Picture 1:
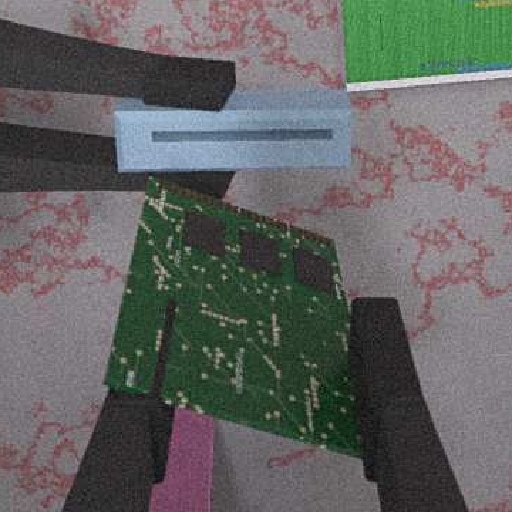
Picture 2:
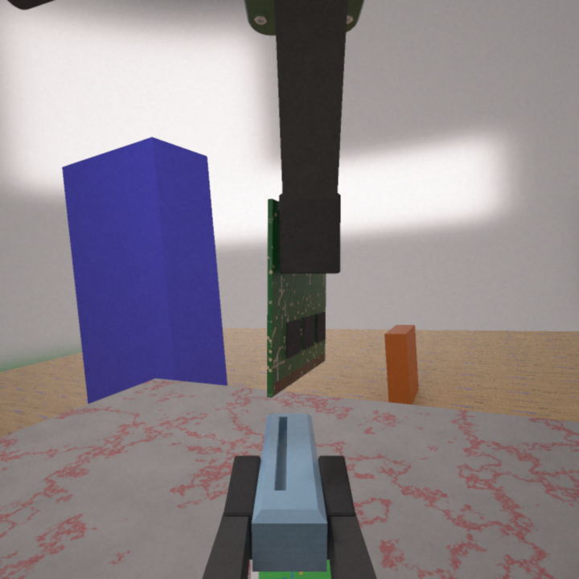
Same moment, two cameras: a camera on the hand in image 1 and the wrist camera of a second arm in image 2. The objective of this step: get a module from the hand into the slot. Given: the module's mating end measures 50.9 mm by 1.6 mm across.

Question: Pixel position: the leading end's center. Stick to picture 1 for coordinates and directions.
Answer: (243, 210)
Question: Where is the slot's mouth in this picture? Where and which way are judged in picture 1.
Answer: (242, 136)
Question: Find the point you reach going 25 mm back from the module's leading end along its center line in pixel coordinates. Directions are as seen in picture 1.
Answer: (244, 279)
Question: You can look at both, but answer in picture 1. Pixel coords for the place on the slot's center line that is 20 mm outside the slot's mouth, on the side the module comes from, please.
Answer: (241, 174)
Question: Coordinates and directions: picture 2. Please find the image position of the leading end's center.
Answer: (301, 376)
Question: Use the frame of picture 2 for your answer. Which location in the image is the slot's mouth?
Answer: (282, 446)
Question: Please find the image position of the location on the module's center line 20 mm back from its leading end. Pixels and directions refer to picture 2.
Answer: (301, 321)
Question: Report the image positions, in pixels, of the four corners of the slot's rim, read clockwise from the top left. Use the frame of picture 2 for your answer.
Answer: (279, 416), (287, 416), (286, 490), (274, 490)
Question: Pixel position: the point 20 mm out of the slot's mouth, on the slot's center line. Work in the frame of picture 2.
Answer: (282, 392)
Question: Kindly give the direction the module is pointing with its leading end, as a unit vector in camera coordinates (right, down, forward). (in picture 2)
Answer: [-0.01, 1.00, 0.05]
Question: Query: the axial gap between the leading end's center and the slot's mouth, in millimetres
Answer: 26.1 mm
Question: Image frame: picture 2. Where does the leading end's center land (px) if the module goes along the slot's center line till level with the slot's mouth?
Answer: (300, 445)
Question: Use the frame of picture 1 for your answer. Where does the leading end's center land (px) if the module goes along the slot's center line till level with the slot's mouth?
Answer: (244, 157)
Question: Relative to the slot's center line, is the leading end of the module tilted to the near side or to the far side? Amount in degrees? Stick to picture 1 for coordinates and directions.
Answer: 0°
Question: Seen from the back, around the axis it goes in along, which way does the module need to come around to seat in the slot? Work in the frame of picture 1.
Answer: Counterclockwise
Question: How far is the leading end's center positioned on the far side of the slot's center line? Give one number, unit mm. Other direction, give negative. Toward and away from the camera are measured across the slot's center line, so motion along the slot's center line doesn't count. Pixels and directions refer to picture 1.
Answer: 6.9
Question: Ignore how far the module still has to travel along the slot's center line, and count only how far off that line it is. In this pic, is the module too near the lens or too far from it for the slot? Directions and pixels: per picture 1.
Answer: Too far
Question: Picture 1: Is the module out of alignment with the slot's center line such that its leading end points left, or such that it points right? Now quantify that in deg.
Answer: left, 1°
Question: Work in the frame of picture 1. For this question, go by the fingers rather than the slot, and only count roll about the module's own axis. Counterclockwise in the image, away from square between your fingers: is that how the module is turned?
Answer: No
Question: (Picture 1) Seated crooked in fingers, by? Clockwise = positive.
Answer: +24°
